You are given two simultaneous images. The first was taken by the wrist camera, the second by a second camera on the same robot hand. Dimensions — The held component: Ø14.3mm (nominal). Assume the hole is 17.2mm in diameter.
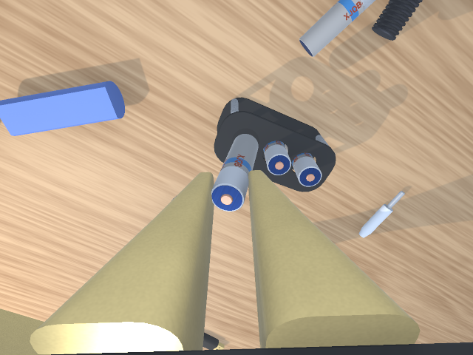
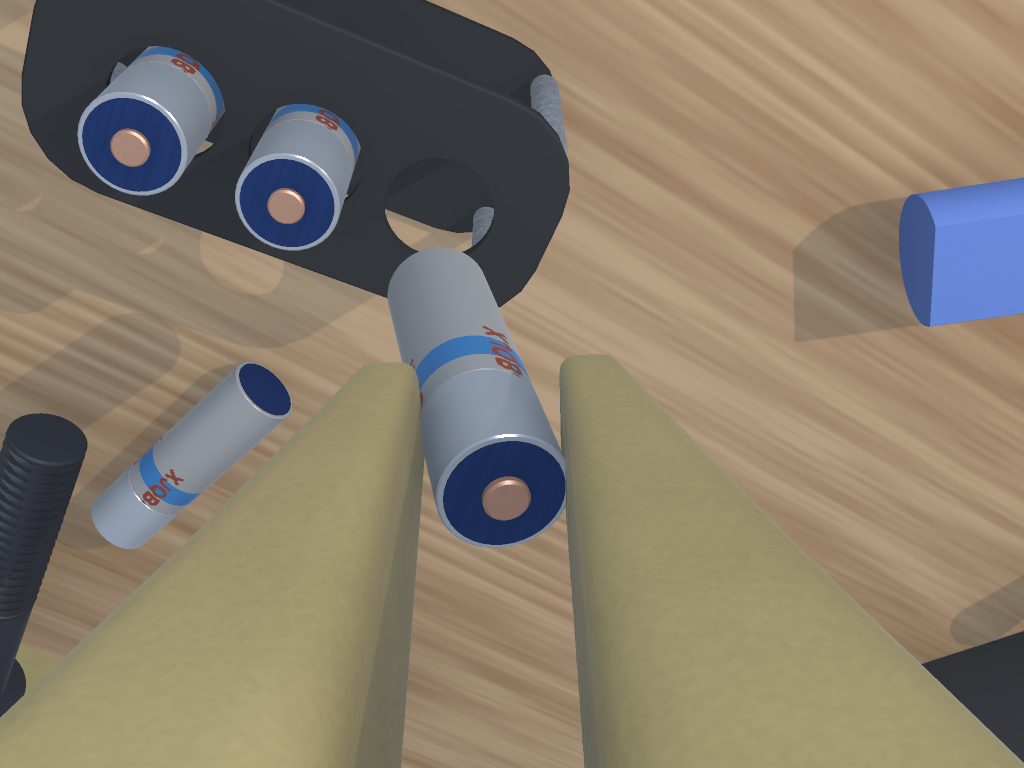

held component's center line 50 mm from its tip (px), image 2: (505, 494)
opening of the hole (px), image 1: (245, 141)
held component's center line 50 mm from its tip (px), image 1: (226, 198)
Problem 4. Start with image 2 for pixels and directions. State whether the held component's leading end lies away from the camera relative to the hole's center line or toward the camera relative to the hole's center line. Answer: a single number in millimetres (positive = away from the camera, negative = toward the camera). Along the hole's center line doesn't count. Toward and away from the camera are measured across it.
4.8
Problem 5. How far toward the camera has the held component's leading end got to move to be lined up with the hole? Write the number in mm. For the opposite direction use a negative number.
4.8
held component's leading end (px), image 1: (245, 145)
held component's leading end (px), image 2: (437, 292)
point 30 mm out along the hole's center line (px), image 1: (247, 163)
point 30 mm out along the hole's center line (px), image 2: (427, 303)
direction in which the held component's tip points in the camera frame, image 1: [0.18, -0.53, 0.82]
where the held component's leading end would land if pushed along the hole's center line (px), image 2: (443, 240)
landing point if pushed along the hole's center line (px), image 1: (244, 133)
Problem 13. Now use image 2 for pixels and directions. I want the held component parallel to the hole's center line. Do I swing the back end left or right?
left
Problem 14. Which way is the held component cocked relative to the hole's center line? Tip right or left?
left
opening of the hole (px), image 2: (438, 211)
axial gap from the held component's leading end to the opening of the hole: 17.7 mm
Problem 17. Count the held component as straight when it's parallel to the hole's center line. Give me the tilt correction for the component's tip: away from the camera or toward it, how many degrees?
Toward the camera, 4°
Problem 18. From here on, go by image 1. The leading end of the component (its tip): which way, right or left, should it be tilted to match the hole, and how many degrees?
Left, 11°
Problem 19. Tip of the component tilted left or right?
Right
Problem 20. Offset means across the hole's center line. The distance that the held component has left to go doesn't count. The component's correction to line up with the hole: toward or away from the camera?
Away
